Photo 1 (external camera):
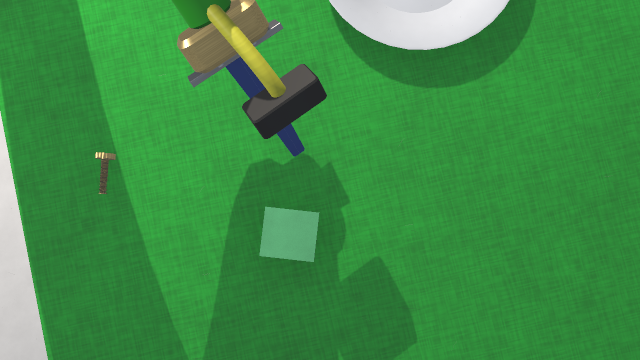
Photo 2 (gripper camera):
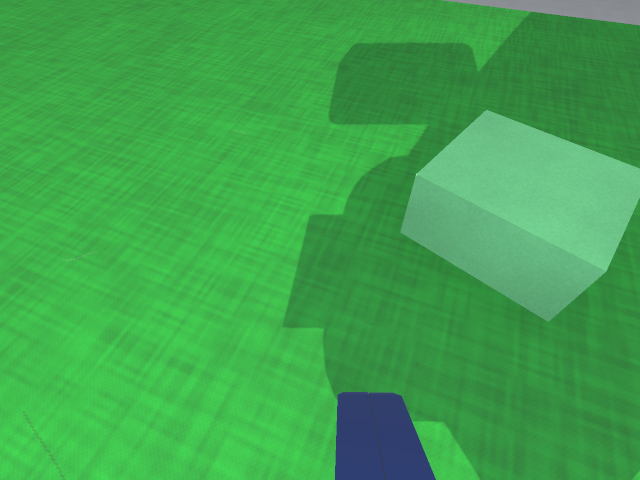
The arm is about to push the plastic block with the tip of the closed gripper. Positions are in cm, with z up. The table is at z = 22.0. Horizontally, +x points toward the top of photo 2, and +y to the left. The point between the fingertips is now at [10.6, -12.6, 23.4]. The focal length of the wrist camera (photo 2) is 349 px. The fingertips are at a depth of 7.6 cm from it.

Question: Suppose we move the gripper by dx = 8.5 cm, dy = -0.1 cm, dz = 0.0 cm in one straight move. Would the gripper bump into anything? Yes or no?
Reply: No

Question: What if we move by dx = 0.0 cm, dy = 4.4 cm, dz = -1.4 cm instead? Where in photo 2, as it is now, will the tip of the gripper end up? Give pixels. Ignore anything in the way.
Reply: [188, 415]

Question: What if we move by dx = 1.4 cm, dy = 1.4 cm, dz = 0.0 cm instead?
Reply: [303, 338]
